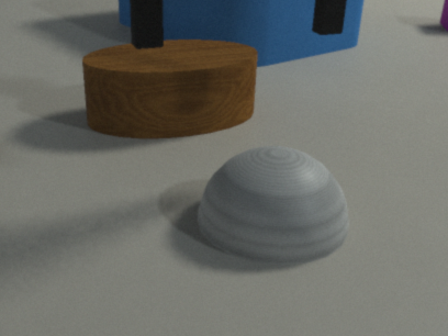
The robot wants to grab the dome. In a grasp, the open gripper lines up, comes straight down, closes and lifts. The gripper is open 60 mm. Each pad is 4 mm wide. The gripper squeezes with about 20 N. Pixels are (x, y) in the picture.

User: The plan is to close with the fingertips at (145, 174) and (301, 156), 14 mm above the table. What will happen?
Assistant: It slips out as the fingers close.
